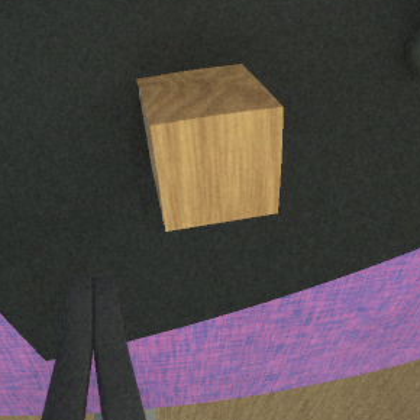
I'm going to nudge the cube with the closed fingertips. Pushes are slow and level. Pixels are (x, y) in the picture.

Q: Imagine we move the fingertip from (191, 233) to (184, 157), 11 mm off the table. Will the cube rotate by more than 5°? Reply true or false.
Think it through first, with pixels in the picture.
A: In the picture, it goes mostly up.
The center of mass is at (207, 142). Projected to the push's height, it's at (199, 126).
The push's line passes left of the center of mass.
Pushing up, left of the center of mass, turns it clockwise.
Answer: true
